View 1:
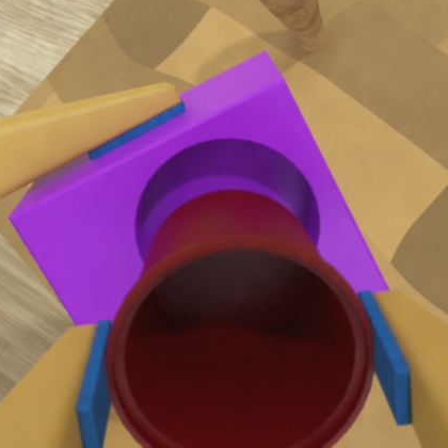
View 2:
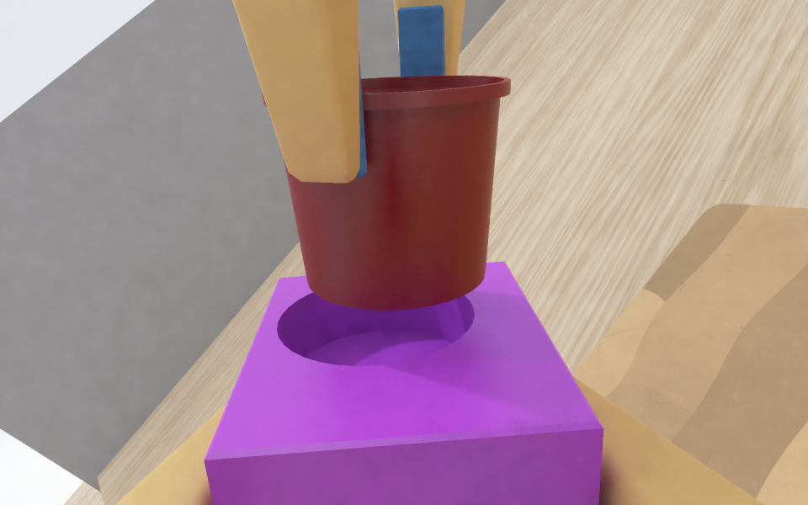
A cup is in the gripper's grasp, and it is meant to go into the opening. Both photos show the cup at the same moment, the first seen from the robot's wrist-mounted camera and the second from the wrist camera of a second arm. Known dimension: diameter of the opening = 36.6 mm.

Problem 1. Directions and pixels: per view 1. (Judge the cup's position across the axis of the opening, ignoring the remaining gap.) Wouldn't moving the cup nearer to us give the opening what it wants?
Yes
